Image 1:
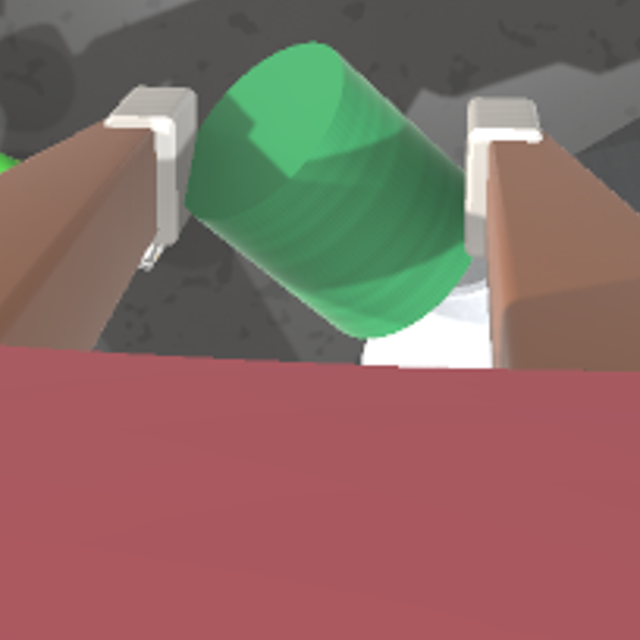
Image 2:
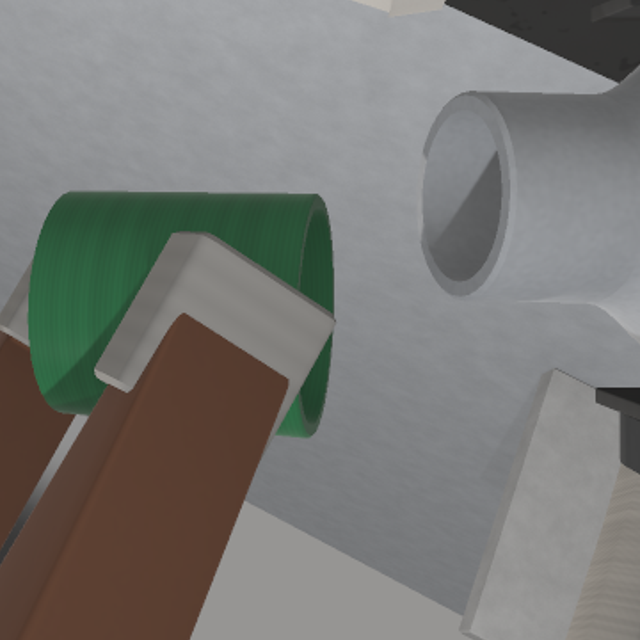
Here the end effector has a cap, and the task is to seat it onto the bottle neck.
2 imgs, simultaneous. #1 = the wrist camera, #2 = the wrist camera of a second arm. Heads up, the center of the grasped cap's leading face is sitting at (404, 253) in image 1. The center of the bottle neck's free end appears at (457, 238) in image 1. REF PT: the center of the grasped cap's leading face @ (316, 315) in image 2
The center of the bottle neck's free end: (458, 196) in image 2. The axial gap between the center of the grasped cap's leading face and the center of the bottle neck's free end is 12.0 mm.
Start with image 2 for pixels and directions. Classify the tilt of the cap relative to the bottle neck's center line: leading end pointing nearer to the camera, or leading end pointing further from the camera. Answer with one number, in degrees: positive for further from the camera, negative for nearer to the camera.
-27.2

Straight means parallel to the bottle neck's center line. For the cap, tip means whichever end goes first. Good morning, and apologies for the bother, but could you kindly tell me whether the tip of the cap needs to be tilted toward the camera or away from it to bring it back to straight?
Away

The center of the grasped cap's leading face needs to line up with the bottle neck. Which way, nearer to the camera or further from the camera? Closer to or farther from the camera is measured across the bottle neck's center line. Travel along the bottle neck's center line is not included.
Nearer

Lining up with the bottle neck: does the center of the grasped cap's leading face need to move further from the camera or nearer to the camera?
Nearer

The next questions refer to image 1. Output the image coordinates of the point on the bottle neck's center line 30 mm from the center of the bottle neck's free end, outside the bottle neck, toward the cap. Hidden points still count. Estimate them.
(415, 72)

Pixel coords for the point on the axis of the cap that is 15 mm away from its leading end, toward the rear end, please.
(323, 184)

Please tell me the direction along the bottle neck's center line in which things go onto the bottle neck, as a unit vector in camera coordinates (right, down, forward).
[0.17, 0.73, 0.66]

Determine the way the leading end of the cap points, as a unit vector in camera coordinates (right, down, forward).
[0.60, 0.60, 0.53]

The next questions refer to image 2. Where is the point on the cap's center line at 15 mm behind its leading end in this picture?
(169, 306)

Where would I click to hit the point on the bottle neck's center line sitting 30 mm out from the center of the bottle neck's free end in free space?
(146, 188)

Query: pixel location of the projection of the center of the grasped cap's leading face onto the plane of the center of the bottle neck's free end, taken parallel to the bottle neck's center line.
(436, 317)

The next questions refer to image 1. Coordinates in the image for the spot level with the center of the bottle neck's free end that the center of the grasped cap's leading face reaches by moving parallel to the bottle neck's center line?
(422, 313)

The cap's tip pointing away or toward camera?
toward

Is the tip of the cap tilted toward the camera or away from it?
toward

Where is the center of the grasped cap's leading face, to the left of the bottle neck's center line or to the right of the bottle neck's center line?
Left

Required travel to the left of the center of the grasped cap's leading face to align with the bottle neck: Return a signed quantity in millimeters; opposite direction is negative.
-7
